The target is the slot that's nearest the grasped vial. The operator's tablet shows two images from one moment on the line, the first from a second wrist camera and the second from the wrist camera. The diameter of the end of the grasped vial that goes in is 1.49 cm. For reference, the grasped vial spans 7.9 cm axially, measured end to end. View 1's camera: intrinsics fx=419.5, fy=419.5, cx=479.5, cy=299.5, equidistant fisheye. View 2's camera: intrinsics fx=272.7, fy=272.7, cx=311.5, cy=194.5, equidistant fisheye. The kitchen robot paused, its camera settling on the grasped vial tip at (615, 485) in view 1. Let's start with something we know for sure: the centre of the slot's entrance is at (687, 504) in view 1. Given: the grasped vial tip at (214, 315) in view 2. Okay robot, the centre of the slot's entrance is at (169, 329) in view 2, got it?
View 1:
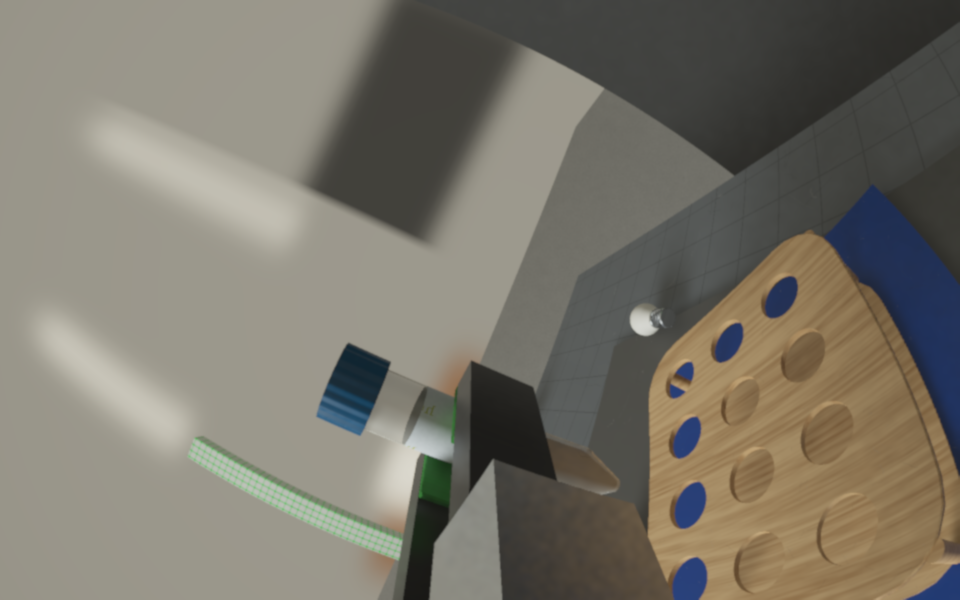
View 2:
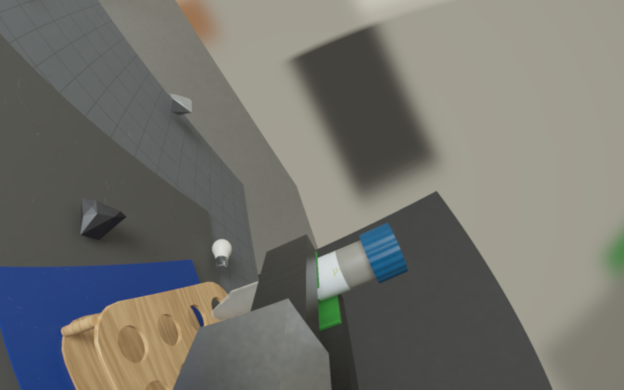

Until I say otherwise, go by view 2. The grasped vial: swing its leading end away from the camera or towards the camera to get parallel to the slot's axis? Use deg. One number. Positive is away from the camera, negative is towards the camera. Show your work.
Leading end at (214, 315)
50 mm back along its center line: (323, 278)
If it were straight, that would be at (322, 273)
The difference has a component of 1.2 px towards the camera
At about 0.5 px/mm, that's 1.2 / 0.5 = 2.4 mm
Its tail end leans asin(2.4 / 50) = 3° that way, so its leading end points away from the camera
Answer: -3
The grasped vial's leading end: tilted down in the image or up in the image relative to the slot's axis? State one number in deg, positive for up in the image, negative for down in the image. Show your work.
Leading end at (214, 315)
50 mm back along its center line: (323, 278)
If it were straight, that would be at (322, 273)
The difference has a component of 4.8 px down in the image
At about 2.73 px/mm, that's 4.8 / 2.73 = 1.8 mm
Its tail end leans asin(1.8 / 50) = 2° that way, so its leading end points up in the image
Answer: 2
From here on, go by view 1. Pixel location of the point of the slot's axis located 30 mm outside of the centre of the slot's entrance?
(613, 481)
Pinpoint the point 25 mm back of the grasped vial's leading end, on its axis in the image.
(538, 461)
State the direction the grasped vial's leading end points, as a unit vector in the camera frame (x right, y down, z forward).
[0.89, 0.41, 0.17]
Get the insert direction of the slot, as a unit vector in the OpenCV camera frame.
[0.90, 0.43, 0.12]
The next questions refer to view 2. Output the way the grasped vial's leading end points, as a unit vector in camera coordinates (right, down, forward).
[-0.90, 0.41, 0.15]
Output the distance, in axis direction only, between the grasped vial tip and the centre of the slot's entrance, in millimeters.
28.8
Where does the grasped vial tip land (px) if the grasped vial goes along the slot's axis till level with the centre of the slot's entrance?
(168, 329)
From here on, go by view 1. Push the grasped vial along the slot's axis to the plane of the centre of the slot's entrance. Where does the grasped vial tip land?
(686, 506)
